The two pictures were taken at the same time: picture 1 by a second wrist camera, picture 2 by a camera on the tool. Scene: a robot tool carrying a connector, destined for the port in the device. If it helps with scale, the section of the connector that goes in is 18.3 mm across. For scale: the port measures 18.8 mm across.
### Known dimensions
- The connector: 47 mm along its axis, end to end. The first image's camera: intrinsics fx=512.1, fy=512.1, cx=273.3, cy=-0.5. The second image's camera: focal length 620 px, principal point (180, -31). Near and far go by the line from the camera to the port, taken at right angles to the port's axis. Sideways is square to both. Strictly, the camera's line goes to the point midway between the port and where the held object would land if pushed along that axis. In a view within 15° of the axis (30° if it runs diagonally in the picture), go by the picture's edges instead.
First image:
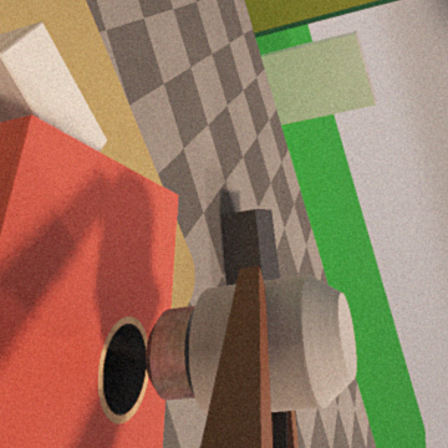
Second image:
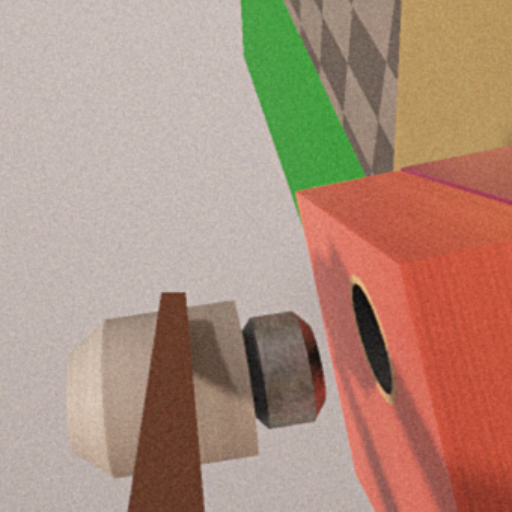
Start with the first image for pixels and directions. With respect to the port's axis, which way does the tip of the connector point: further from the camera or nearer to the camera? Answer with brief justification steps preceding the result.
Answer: Tip at (158, 353)
30 mm back along its center line: (276, 341)
If it were straight, that would be at (273, 342)
The difference has a component of 2.6 px further from the camera
At about 1.55 px/mm, that's 2.6 / 1.55 = 1.7 mm
Its tail end leans asin(1.7 / 30) = 3° that way, so its tip points nearer to the camera
So: nearer
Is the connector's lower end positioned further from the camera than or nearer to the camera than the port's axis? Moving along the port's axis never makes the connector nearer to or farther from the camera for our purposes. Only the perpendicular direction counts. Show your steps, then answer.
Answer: The first image: tip at (158, 353), port at (125, 367)
The second image: tip at (316, 362), port at (371, 336)
Let g be the gap along the axis, d the offset away from the first image's camera, and s the offset downward in the first image
s ≈ -2.2 mm
In the first image it looks 7.6 mm out along the axis: 0.83 g + 0.56 d = 7.6
In the second image it looks 2.1 mm across the axis (down is positive): -0.95 d + 0.31 s = 2.1
Solving: g = 11.1 mm, d = -2.9 mm
So: nearer
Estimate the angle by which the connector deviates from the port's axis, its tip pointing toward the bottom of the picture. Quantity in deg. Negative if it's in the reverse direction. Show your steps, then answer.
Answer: Tip at (158, 353)
30 mm back along its center line: (276, 341)
If it were straight, that would be at (273, 342)
The difference has a component of 1.0 px toward the top of the picture
At about 5.24 px/mm, that's 1.0 / 5.24 = 0.2 mm
Its tail end leans asin(0.2 / 30) = 0° that way
So: 0
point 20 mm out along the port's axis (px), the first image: (196, 361)
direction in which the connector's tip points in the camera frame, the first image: [-0.95, 0.24, 0.21]
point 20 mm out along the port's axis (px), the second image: (270, 359)
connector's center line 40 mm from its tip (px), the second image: (110, 394)
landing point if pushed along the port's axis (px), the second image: (371, 349)
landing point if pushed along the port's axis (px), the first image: (119, 357)
